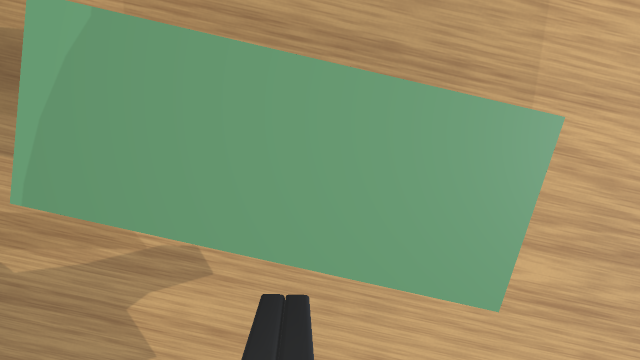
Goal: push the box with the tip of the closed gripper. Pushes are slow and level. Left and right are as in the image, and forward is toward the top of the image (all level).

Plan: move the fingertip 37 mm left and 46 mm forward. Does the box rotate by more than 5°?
Yes.

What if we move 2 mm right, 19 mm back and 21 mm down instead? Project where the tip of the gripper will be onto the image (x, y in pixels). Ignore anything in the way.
(301, 331)
